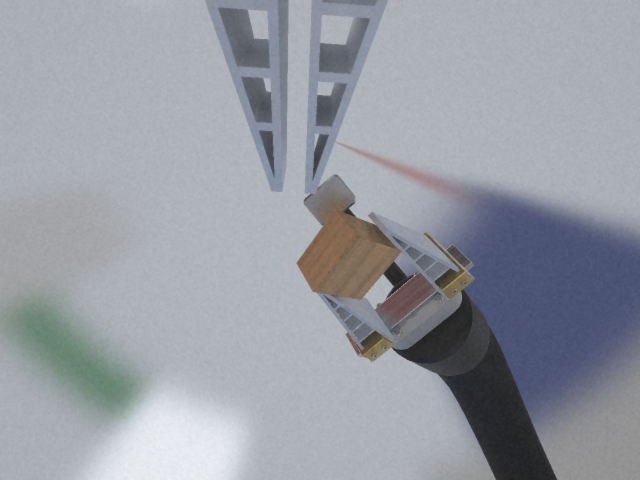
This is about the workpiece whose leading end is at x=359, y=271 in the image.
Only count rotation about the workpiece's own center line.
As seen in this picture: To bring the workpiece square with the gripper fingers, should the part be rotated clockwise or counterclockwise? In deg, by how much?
16 degrees clockwise

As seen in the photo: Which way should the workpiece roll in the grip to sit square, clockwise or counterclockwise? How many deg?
16 degrees clockwise

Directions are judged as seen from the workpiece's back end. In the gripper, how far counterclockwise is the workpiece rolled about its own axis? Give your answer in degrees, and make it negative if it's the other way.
-16
